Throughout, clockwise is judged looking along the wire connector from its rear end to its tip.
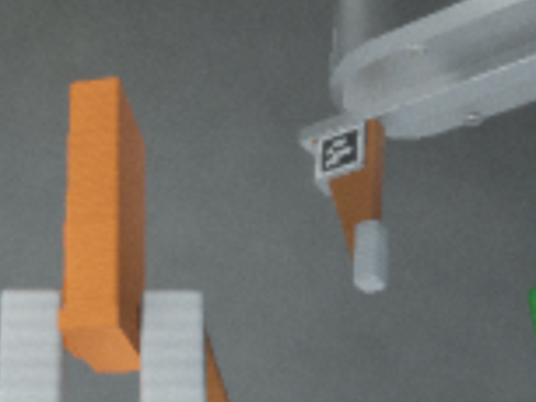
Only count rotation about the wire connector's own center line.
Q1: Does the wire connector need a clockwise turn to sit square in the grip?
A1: Yes
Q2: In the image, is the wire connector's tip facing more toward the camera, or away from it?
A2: Away
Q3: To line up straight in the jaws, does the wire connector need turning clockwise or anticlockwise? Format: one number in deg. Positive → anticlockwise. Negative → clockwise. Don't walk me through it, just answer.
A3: -13
